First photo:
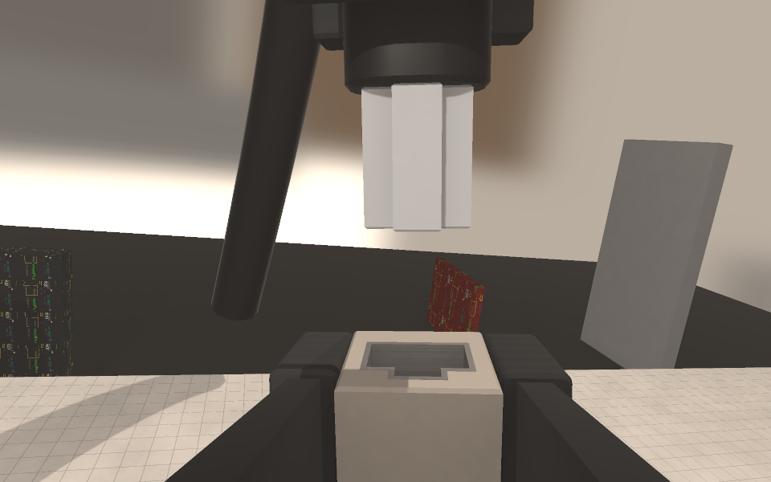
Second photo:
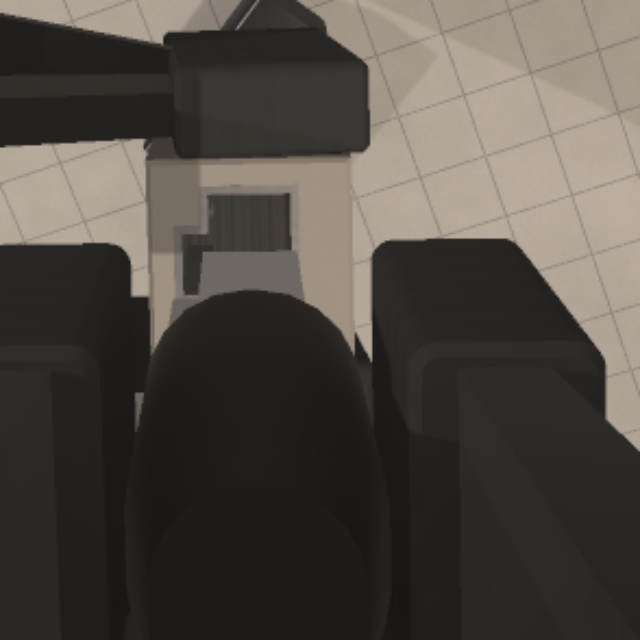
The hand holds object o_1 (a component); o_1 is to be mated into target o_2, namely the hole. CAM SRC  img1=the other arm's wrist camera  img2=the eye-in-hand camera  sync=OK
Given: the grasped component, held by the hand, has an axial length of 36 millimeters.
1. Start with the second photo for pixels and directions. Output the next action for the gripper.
It's lined up and straight, so slide it straight in.
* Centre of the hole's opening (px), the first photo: (417, 355)
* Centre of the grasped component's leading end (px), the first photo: (417, 224)
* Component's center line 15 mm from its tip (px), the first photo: (416, 89)
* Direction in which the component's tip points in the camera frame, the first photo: [0.01, 0.98, 0.18]
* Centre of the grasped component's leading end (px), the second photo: (251, 330)
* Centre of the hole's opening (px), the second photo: (250, 263)
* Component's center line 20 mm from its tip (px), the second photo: (254, 454)
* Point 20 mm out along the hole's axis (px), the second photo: (252, 350)
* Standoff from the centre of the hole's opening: 16 mm
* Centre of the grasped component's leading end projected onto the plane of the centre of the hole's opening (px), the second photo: (250, 263)
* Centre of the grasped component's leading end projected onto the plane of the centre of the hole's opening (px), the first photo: (417, 355)
